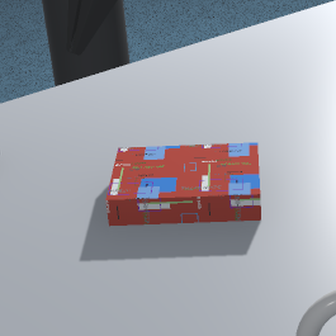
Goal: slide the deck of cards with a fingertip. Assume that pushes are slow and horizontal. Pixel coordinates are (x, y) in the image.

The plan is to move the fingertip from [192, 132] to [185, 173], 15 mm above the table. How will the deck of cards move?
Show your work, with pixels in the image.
In the image, it goes mostly down.
The center of mass is at [186, 182]. Projected to the push's height, it's at [186, 175].
The push's line passes through the center of mass.
Pushing down, through the center of mass, slides it with almost no turn.
Answer: It slides along with almost no turn.
